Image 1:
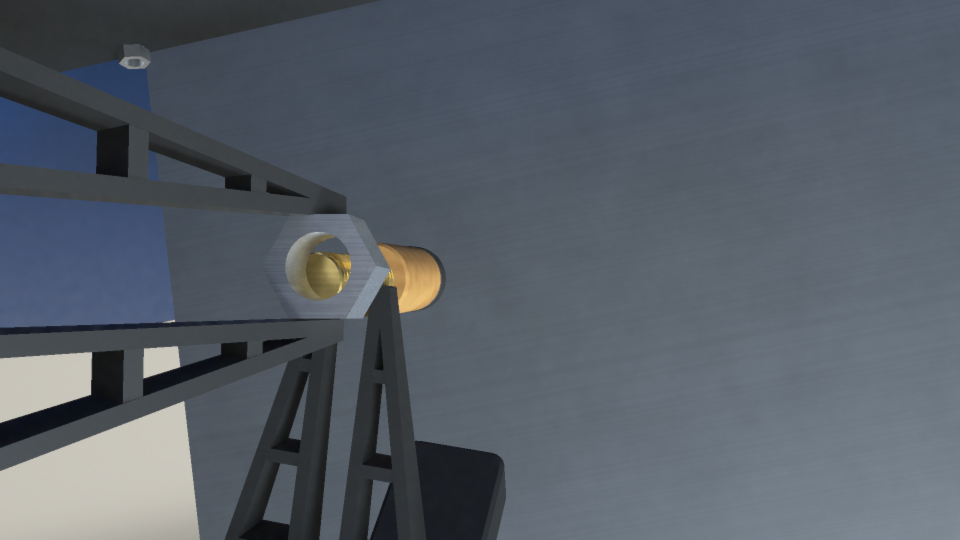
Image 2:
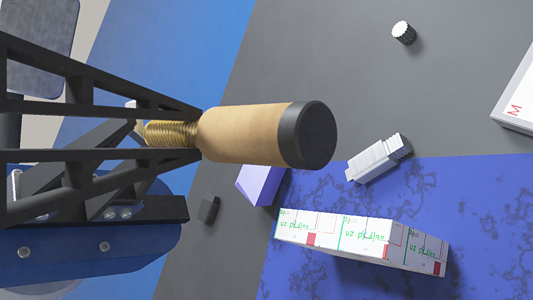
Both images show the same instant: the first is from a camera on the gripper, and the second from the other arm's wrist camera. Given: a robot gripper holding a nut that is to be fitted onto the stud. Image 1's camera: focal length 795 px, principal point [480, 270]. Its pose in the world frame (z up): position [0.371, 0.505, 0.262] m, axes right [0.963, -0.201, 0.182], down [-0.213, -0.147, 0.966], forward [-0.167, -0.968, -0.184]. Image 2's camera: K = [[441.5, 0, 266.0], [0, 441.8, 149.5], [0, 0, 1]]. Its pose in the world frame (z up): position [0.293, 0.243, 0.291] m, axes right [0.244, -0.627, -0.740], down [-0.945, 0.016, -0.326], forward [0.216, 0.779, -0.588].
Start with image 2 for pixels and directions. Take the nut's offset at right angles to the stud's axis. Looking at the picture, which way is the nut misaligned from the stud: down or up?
Up

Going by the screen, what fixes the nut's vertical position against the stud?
Bring it lower

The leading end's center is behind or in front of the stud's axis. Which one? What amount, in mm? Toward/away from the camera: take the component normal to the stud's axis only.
behind, 2.6 mm

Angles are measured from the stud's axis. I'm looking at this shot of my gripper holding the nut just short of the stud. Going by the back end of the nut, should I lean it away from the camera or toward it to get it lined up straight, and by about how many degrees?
Toward the camera, 3°

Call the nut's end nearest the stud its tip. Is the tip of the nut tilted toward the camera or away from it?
toward

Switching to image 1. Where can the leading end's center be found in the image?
[336, 269]

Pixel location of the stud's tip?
[314, 280]

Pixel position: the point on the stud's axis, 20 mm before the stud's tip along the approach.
[262, 281]

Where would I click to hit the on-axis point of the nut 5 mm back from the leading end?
[325, 267]

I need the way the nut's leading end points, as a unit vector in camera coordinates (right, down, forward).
[0.16, 0.06, 0.99]

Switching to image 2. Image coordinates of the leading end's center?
[156, 120]

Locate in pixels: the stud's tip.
[155, 133]

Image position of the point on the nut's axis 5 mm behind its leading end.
[149, 120]

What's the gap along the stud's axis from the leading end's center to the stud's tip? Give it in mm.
3.1 mm

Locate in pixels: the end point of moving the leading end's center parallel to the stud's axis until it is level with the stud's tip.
[162, 119]

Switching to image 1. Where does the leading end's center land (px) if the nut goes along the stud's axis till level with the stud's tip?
[343, 269]

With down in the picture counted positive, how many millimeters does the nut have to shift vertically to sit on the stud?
1.9 mm

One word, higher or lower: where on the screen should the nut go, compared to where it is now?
lower
